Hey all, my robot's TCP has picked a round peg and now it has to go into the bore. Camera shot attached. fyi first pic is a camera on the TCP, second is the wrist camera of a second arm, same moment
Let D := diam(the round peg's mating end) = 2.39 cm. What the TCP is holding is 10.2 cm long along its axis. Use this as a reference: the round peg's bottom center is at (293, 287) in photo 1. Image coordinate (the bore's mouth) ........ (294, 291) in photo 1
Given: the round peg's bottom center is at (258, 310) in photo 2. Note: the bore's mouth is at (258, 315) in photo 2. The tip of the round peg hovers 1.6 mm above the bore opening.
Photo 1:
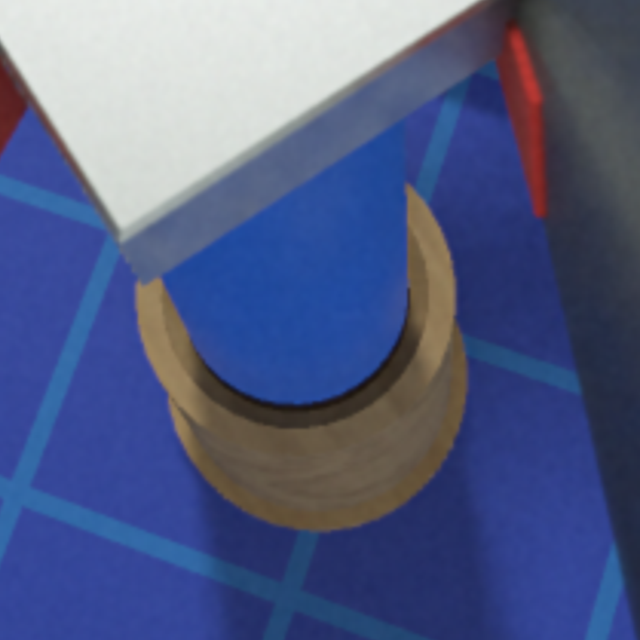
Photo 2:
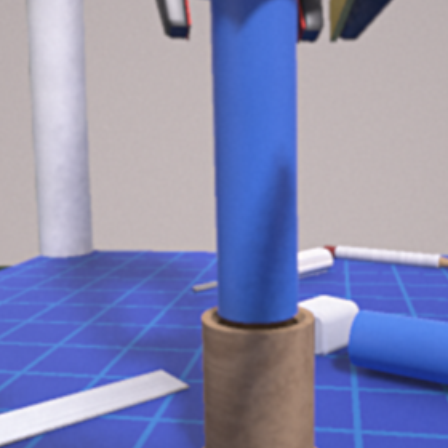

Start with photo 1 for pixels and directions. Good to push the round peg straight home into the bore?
Yes. It's lined up and straight, so guide it straight in.
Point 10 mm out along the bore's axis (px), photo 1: (288, 269)
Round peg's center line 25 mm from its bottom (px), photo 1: (278, 227)
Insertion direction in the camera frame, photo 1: [0.10, 0.40, 0.91]
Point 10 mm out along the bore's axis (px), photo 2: (257, 283)
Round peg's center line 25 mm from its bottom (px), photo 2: (256, 227)
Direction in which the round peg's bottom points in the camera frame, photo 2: [0.02, 0.99, 0.15]
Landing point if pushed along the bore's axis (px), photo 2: (258, 315)
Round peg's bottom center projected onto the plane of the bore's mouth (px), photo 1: (294, 290)
